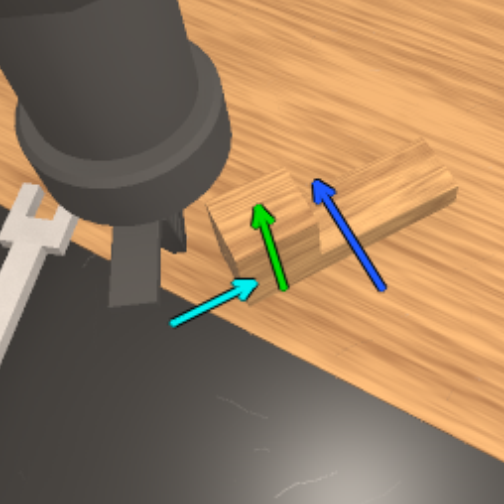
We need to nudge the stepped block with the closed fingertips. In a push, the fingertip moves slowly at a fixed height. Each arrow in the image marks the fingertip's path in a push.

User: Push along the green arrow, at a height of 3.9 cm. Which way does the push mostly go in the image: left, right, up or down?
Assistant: up

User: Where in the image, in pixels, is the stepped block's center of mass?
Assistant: [312, 221]

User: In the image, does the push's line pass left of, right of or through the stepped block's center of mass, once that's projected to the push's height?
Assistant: Left of it

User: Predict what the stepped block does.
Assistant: It slides, and turns clockwise by about 25° (seen from above).
